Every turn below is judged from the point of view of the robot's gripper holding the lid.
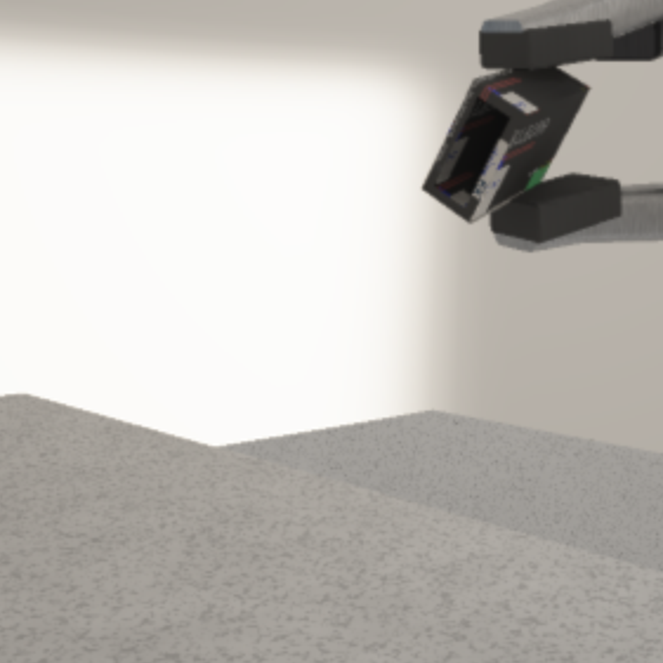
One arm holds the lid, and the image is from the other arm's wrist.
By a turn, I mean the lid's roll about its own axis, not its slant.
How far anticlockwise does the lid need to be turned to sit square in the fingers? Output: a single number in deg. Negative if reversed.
-32

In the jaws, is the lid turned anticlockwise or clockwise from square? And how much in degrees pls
32° anticlockwise
